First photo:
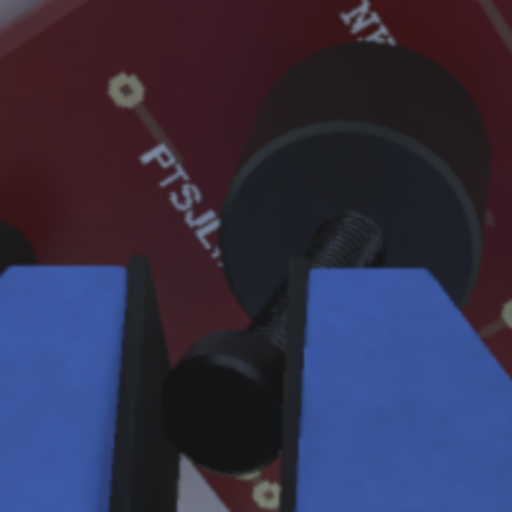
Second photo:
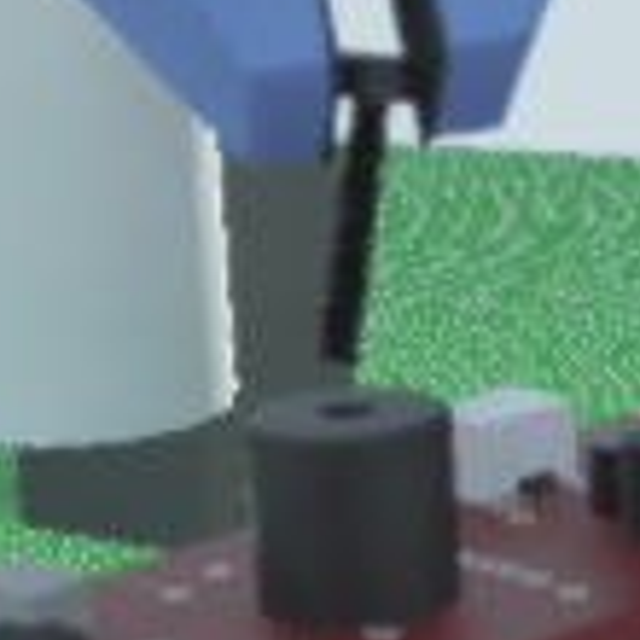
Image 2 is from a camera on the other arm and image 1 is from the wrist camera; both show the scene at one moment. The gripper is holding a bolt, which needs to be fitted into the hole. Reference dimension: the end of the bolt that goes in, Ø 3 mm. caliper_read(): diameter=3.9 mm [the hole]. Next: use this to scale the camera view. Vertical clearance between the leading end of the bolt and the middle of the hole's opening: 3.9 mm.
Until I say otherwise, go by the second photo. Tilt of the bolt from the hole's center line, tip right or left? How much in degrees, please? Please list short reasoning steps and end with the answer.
Tip at (337, 360)
10 mm back along its center line: (358, 204)
If it were straight, that would be at (326, 203)
The difference has a component of 31.2 px right
At about 16.13 px/mm, that's 31.2 / 16.13 = 1.9 mm
Its rear end leans asin(1.9 / 10) = 11° that way, so its tip points left
Answer: 11° left
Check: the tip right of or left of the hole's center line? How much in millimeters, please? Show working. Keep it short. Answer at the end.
Tip at (337, 360), hole at (347, 410)
Gap along the axis ≈ 3.9 mm
Pushed straight in, it lands at (341, 420)
Its miss has a component of 6.4 px left
Scale that way ≈ 15.71 px/mm
Offset = 6.4 / 15.71 = 0.4 mm
Answer: 0.4 mm left
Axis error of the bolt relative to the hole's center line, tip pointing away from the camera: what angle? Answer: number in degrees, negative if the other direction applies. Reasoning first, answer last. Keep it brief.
If it were straight, the bolt would be seen about 77° from end-on
It's seen about 79° from end-on
Its rear end leans 79 - 77 = 2° away from the camera, so its tip points towards the camera
Answer: -2
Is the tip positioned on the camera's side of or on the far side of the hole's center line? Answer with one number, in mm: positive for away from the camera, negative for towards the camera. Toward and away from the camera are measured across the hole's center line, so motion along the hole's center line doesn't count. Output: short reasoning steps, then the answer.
The second photo: tip at (337, 360), hole at (347, 410)
The first photo: tip at (354, 237), hole at (348, 250)
Let g be the gap along the axis, d the offset away from the second photo's camera, and s the offset to the right in the second photo
s ≈ -0.4 mm
In the second photo it looks 3.2 mm out along the axis: 0.97 g + 0.24 d = 3.2
In the first photo it looks -0.7 mm out along the axis: 0.41 g + 0.91 d + 0.1 s = -0.7
Solving: g = 3.9 mm, d = -2.5 mm
Answer: -2.5
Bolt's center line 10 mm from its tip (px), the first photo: (290, 323)
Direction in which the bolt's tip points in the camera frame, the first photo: [0.26, -0.50, 0.83]
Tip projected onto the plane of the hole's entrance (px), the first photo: (361, 206)
